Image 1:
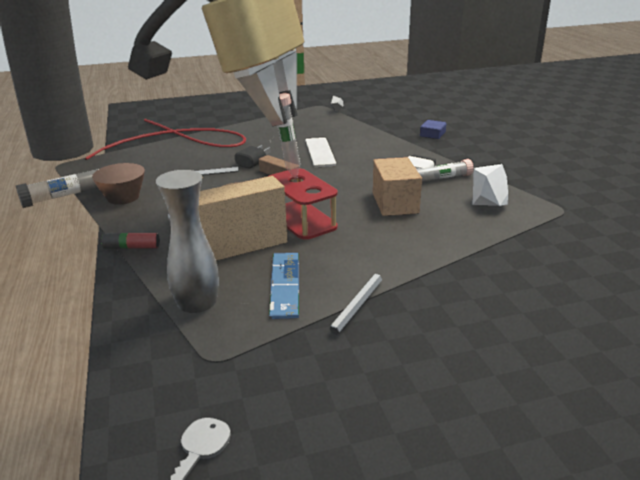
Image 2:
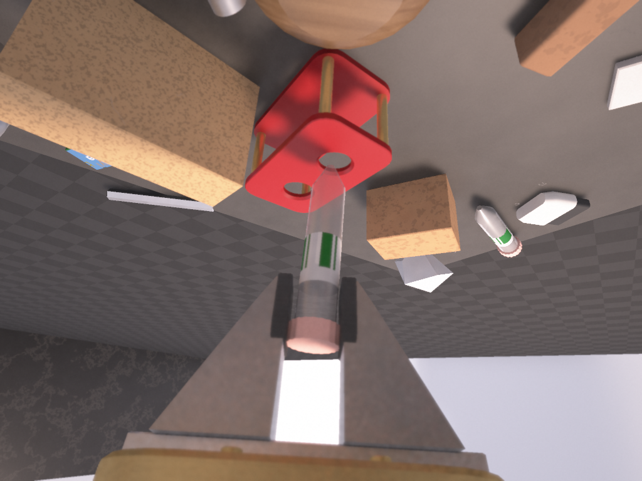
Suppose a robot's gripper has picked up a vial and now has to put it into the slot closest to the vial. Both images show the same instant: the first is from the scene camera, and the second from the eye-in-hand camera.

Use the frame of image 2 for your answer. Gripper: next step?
Tilt the vial's rear end 8 degrees away from the camera, pivoting on its tip. Shift the vial 1.7 mm right. Then slide it straight in.
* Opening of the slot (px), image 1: x=296, y=178
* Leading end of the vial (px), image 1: x=295, y=177
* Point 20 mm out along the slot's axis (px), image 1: x=295, y=159
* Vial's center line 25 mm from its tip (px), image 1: x=290, y=153
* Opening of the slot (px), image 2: x=334, y=164
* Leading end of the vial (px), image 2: x=330, y=167
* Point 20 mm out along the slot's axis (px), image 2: x=332, y=202
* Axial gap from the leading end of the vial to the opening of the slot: 1.7 mm
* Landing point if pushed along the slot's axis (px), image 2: x=330, y=164
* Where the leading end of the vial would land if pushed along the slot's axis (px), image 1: x=295, y=179
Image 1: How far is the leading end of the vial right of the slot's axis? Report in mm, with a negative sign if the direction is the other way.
-0.8
